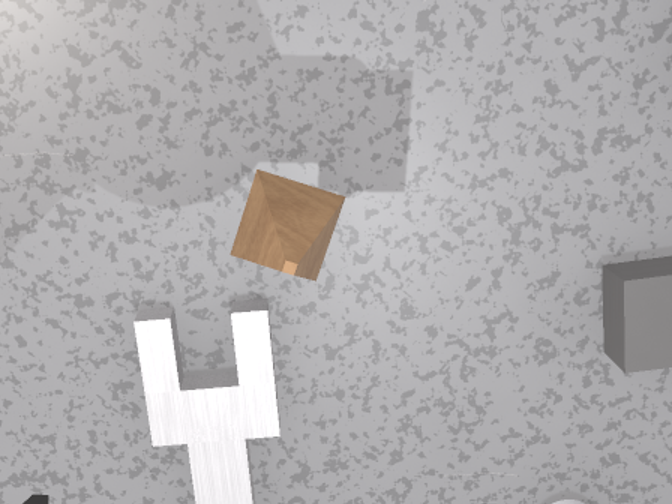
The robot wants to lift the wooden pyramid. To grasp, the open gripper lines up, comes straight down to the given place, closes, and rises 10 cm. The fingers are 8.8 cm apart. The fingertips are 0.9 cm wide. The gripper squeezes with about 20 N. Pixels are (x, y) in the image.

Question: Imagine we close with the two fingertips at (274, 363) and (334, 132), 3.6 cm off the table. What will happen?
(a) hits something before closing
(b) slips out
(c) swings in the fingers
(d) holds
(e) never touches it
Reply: d
